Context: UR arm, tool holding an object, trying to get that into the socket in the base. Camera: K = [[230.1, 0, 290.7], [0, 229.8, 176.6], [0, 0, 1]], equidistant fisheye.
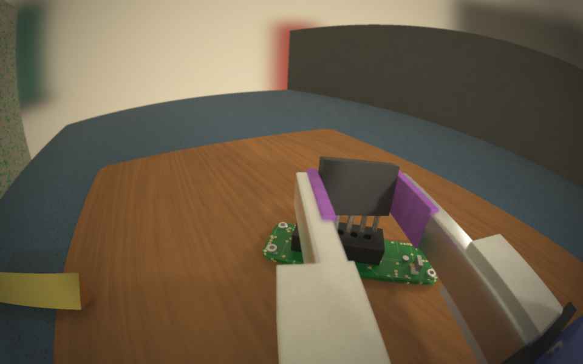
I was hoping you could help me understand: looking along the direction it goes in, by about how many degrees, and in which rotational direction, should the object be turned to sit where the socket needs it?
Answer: 19° clockwise

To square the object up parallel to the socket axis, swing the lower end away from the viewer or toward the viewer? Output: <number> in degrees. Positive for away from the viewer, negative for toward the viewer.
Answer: 12

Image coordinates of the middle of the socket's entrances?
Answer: [340, 232]

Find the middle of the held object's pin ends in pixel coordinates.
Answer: [348, 230]

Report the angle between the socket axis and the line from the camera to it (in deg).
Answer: 51°

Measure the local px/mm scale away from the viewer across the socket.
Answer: 1.1

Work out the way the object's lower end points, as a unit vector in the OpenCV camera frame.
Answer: [-0.09, 0.96, 0.26]

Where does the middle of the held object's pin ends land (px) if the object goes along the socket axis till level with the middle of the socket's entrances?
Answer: [347, 235]

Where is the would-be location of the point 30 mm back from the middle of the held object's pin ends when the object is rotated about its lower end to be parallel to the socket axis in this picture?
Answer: [359, 183]

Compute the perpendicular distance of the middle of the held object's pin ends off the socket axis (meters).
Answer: 0.004 m
